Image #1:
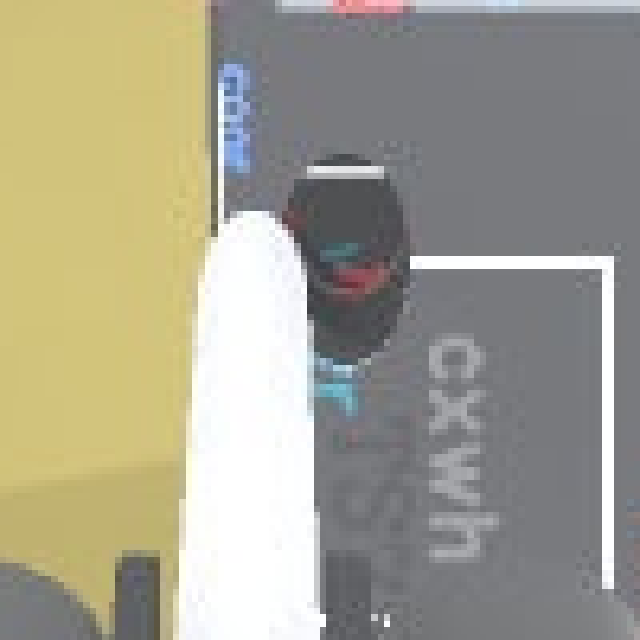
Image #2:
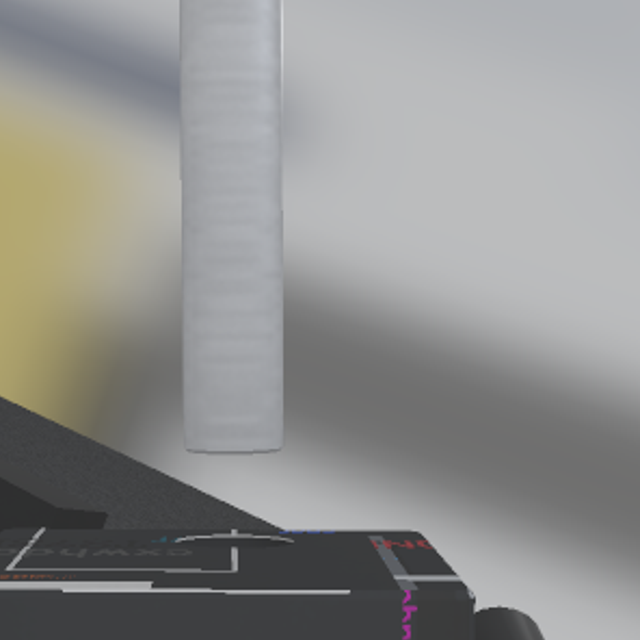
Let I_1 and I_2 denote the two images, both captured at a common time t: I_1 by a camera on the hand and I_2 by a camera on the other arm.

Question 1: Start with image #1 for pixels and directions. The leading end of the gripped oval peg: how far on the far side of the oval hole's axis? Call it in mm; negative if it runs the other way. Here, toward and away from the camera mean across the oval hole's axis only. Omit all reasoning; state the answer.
+0.7
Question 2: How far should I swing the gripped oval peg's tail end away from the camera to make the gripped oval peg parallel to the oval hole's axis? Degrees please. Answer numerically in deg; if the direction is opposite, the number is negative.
-1
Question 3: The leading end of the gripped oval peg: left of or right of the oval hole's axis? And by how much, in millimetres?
4.6 mm left
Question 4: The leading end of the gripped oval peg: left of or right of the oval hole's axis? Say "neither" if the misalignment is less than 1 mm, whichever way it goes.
Left
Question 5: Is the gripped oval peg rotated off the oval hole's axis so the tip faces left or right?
Left
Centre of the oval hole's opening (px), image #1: (344, 260)
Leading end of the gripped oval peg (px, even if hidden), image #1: (253, 306)
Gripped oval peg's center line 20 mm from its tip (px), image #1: (250, 427)
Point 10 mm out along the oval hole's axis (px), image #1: (340, 310)
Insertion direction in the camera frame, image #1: [0.02, -0.14, 0.99]
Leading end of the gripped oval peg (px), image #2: (233, 450)
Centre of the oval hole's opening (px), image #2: (234, 541)
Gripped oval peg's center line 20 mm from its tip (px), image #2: (232, 263)
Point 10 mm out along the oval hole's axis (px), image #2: (235, 444)
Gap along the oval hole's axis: 8.8 mm
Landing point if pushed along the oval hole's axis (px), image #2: (233, 533)
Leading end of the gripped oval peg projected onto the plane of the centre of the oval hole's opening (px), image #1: (260, 262)
